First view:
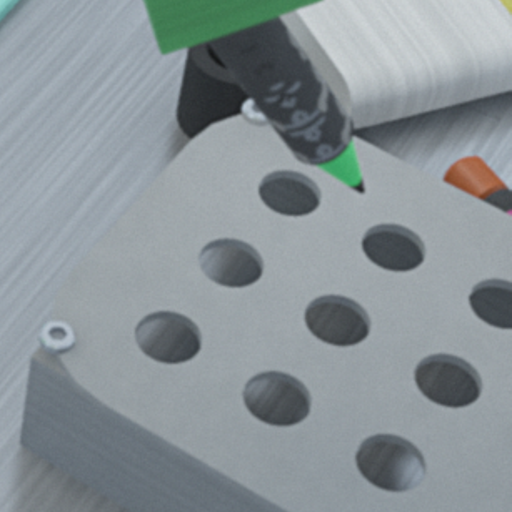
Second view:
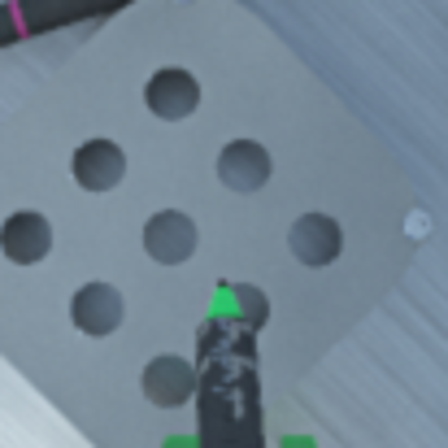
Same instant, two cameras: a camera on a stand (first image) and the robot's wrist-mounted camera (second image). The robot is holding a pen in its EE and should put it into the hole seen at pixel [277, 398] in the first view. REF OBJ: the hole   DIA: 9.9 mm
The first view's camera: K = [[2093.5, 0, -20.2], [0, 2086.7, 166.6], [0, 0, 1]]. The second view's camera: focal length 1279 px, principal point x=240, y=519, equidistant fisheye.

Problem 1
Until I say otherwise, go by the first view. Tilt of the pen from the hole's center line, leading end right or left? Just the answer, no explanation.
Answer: right
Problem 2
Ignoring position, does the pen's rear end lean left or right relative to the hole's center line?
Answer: left
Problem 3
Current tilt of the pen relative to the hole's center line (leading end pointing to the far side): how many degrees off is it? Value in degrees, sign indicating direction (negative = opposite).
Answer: 19
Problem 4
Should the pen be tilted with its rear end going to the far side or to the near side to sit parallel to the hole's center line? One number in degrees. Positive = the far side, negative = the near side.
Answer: 19
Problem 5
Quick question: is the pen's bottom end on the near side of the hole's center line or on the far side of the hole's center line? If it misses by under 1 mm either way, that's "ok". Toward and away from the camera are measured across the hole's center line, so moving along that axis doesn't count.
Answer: far side
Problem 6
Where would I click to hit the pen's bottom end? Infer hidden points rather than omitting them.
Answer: x=362, y=191
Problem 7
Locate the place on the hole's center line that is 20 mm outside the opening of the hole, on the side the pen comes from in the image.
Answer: x=302, y=309
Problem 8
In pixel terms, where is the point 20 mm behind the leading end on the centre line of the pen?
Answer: x=304, y=112
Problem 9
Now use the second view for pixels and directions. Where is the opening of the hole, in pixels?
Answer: x=241, y=310
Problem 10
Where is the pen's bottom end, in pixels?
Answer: x=222, y=280
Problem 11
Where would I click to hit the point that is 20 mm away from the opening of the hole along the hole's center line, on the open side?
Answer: x=244, y=314
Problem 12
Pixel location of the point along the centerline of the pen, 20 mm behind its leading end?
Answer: x=226, y=365
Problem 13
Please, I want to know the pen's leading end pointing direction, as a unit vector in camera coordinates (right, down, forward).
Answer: [-0.04, -0.71, 0.70]
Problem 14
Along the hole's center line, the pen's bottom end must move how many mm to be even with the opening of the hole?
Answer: 39.0 mm
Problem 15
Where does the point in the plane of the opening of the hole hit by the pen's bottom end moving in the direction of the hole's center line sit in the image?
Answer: x=221, y=277
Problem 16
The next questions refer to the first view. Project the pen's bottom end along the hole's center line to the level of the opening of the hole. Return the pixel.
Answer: x=309, y=374
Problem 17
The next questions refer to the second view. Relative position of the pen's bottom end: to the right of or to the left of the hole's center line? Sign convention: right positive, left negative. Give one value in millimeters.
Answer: -3.5
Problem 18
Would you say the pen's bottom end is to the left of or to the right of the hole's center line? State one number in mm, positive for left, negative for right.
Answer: 3.5
